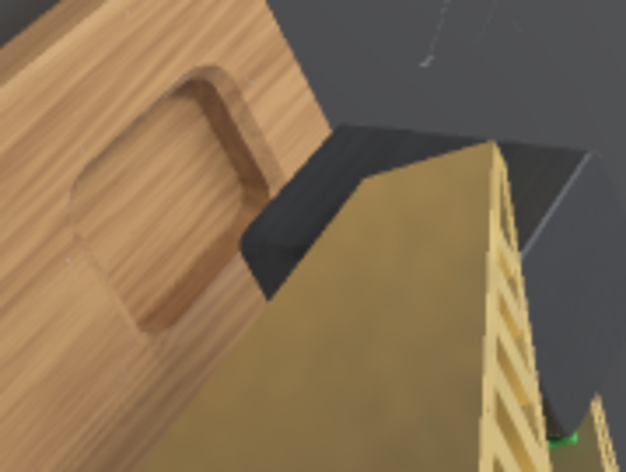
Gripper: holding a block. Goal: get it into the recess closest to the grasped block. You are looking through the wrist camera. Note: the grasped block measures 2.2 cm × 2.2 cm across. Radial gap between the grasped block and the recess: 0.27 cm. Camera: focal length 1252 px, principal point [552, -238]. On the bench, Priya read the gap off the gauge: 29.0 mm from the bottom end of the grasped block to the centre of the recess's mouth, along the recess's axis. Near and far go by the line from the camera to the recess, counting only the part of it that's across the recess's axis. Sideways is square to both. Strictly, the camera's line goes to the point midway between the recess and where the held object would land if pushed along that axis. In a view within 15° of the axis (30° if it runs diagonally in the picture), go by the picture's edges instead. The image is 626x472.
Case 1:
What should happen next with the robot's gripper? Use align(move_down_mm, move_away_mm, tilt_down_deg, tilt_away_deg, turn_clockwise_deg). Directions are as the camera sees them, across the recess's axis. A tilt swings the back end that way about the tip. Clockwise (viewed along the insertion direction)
align(-1.3, 0.5, 0, 0, 0)
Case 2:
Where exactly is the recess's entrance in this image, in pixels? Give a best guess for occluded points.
[187, 204]
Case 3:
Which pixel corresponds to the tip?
[326, 241]
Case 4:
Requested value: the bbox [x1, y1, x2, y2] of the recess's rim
[67, 64, 288, 352]
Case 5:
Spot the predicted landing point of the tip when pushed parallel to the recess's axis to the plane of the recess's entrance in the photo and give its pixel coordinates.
[181, 213]
